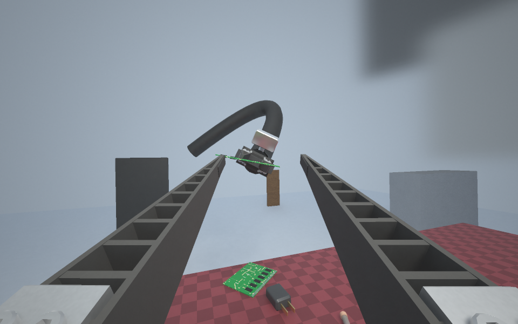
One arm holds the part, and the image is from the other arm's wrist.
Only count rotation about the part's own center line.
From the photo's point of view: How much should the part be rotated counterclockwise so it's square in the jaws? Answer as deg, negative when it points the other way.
-15
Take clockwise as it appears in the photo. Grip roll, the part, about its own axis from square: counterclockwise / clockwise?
counterclockwise
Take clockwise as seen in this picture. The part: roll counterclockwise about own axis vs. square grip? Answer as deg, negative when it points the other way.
15
